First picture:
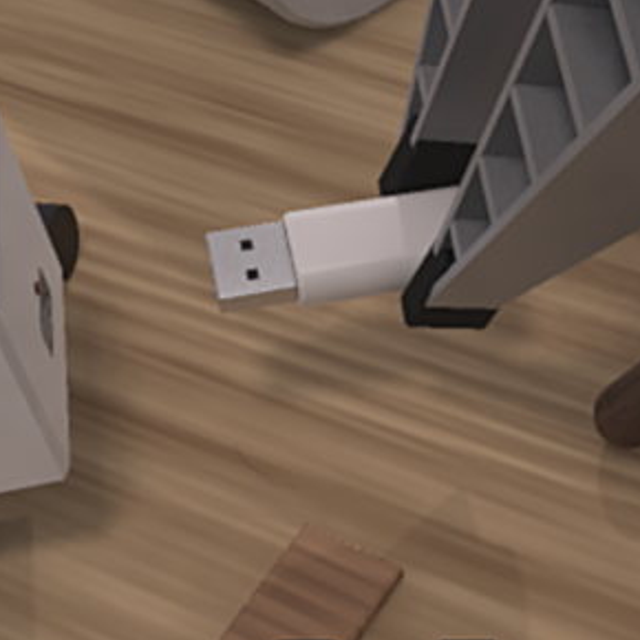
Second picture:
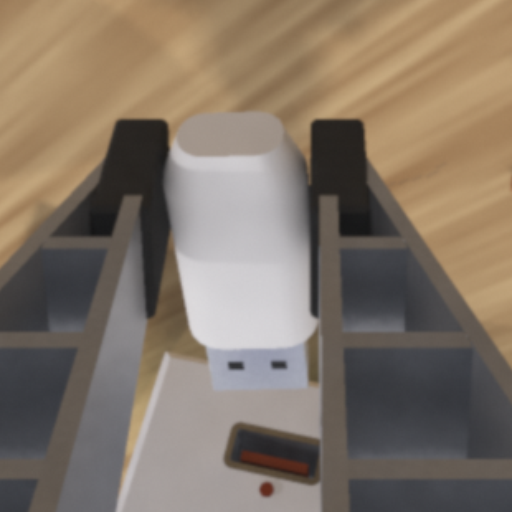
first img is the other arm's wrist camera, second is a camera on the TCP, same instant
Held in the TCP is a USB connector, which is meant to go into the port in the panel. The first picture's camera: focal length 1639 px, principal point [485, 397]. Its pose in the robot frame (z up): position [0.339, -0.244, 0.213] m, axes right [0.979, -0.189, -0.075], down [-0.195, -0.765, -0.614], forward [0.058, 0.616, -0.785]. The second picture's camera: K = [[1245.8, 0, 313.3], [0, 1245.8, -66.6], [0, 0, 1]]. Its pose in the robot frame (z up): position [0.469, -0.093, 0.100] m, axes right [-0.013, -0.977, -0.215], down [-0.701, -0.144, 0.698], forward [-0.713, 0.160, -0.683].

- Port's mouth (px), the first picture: [45, 311]
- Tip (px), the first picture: [212, 273]
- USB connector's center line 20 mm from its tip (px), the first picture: [343, 252]
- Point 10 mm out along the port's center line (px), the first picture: [111, 298]
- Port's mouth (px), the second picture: [275, 453]
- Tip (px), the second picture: [261, 374]
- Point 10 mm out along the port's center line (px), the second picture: [272, 423]
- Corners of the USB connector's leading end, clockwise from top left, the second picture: [215, 359], [308, 357], [308, 389], [213, 391]
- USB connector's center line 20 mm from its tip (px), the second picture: [249, 279]
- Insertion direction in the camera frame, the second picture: [0.01, 0.70, 0.71]
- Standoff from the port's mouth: 26 mm
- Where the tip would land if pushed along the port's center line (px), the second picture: [269, 455]
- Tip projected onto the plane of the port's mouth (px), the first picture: [44, 305]
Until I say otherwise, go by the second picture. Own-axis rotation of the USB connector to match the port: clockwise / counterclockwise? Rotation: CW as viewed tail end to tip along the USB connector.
Clockwise
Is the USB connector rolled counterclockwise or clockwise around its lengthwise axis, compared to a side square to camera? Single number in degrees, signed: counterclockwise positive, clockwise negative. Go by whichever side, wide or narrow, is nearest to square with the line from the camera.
-9
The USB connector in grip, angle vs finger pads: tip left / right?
Right
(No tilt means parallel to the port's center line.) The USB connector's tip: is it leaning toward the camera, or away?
toward
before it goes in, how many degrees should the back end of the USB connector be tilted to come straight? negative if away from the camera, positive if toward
+6°
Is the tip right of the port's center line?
No
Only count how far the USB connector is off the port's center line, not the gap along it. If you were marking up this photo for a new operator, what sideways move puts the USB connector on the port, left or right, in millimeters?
Right, 1 mm
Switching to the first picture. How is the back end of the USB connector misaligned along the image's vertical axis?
Tilted down
